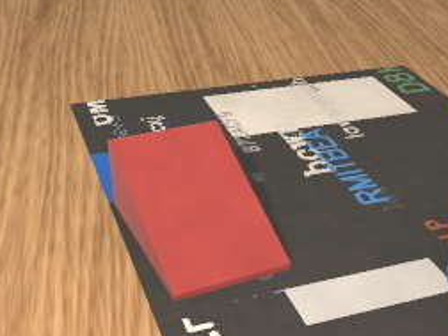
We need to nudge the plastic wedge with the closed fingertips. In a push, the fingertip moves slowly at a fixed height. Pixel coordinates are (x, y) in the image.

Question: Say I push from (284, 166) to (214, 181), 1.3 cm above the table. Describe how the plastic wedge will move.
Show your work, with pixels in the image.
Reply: In the image, it goes mostly left.
The center of mass is at (187, 200).
The push's line passes above the center of mass.
Pushing left, above the center of mass, turns it counterclockwise.
Answer: It slides, and turns counterclockwise by about 15° (seen from above).
